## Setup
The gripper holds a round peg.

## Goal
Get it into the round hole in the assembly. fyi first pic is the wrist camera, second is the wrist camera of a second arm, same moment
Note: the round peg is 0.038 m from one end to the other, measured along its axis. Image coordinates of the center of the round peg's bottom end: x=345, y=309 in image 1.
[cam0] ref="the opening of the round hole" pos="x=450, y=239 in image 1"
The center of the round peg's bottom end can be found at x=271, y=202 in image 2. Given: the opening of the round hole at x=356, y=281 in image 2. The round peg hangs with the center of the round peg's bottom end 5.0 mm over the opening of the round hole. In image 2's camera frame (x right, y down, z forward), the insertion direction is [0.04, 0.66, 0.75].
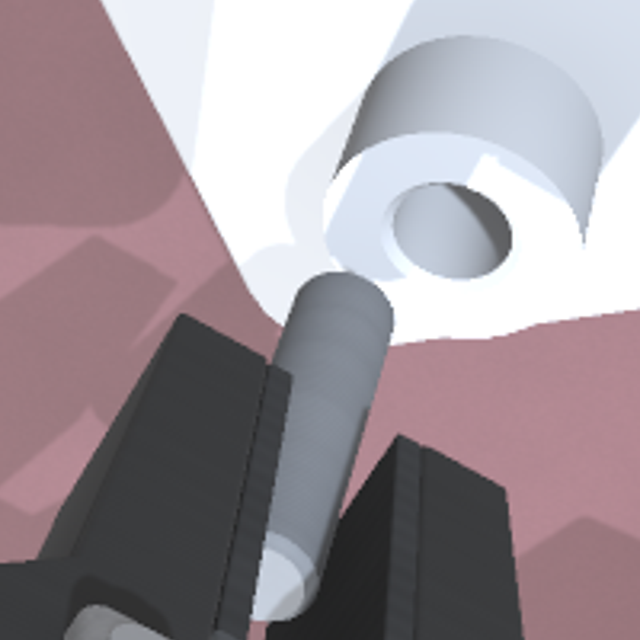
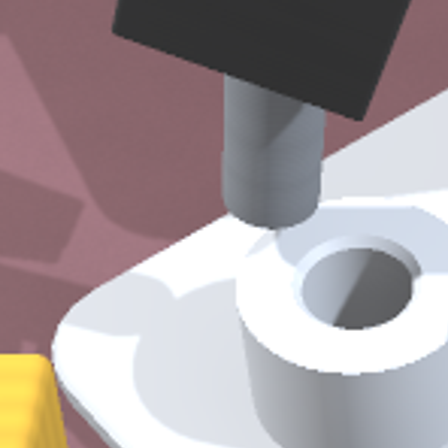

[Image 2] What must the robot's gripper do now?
Swing the round peg's rear end 7° to the left, pivoting on its tip. Move the round peg 8 mm to the right and 7 mm toward the viewer. Then guide it straight in.
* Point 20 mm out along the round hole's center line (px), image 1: x=408, y=385
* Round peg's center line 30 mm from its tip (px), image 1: x=277, y=517
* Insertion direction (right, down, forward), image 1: [0.24, -0.64, 0.73]
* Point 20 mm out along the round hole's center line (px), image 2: x=344, y=129
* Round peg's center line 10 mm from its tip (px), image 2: x=274, y=126
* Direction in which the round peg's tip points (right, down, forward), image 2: [-0.08, 0.67, 0.74]
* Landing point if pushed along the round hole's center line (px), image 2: x=275, y=237
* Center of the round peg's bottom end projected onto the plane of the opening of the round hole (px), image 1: x=356, y=275

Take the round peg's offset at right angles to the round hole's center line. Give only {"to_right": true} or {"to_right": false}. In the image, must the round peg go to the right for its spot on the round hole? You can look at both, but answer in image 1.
{"to_right": true}

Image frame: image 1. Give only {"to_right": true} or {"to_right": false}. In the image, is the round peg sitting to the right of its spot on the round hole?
{"to_right": false}
